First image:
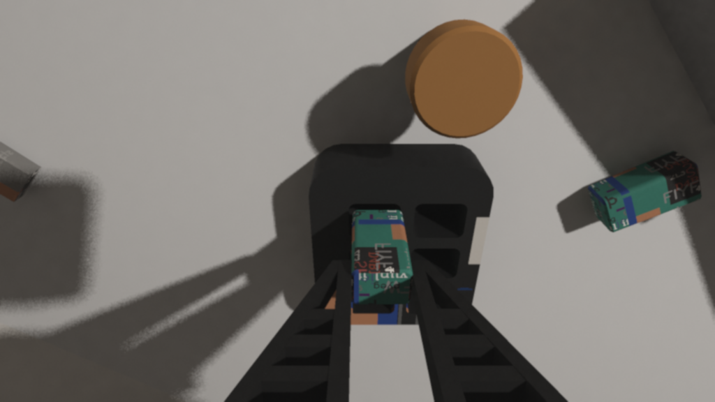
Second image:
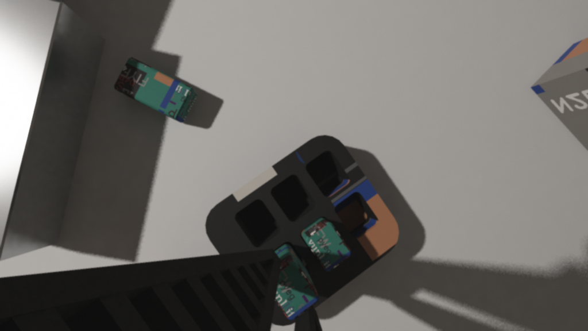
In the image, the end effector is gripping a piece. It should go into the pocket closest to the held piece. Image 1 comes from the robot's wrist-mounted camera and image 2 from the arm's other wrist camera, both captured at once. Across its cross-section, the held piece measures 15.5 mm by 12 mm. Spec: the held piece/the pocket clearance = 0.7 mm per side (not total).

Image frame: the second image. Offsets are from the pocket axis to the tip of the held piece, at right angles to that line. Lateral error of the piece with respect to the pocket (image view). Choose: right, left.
Left
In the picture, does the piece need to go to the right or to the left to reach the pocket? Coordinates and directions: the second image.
It needs to go to the right.
